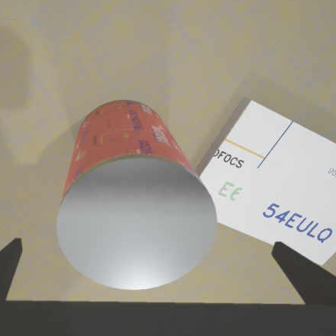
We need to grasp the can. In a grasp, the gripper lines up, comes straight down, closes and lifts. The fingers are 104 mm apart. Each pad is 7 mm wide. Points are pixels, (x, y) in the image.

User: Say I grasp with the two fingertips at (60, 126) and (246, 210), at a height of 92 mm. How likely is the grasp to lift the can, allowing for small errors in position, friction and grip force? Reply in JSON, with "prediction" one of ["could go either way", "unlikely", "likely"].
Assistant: {"prediction": "could go either way"}
